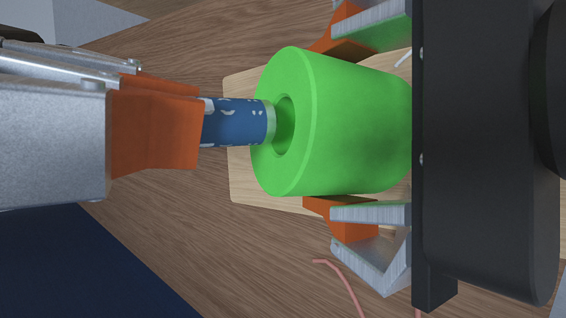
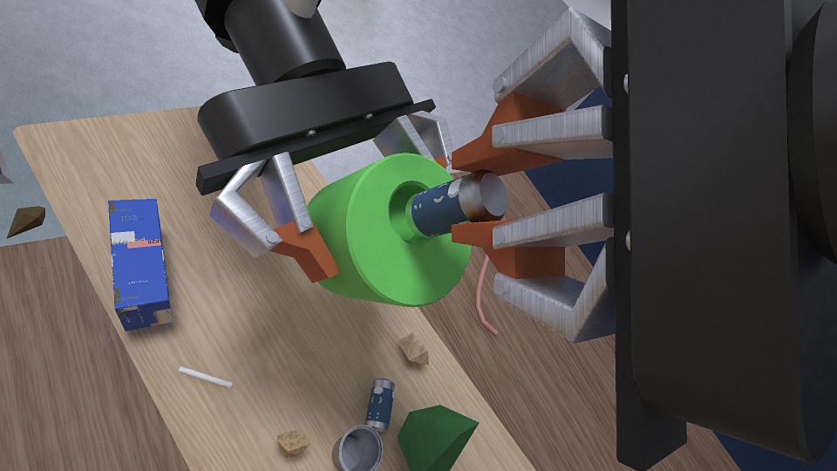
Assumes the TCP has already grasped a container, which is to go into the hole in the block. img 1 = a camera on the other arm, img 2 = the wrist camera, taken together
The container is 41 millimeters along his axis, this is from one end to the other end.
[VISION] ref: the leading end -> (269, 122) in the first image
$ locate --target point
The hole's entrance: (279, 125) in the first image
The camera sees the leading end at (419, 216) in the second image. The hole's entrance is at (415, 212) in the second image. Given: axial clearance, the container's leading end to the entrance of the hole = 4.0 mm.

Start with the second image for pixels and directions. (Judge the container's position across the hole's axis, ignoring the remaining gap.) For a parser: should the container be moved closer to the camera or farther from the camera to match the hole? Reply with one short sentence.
It should be moved farther from the camera.

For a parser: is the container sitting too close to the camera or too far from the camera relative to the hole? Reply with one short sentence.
It is too close to the camera.

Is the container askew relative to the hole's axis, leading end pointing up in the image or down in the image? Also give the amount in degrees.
down, 4 degrees

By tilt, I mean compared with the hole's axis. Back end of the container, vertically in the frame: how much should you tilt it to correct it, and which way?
4°, down

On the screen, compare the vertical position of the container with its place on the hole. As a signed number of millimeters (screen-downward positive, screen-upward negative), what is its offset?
+2.2 mm

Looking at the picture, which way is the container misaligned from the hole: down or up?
Down

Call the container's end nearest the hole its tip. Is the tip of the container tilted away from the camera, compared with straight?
No

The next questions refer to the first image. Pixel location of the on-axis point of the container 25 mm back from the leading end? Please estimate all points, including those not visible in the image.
(215, 122)

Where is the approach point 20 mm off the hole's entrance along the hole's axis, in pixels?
(236, 121)

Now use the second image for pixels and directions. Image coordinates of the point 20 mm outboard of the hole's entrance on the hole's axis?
(444, 206)

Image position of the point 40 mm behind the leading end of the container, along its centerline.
(492, 194)

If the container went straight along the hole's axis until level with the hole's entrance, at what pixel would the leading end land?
(414, 217)

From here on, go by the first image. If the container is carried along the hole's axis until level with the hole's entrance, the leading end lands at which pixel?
(277, 123)

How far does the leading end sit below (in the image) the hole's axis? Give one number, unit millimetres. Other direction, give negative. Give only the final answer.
-1.2

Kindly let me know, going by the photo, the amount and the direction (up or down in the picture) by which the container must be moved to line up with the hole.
Down, 1.2 mm

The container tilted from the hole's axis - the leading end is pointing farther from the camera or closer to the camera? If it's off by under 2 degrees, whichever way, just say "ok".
farther

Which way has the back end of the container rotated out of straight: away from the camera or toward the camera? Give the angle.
Toward the camera, 4°
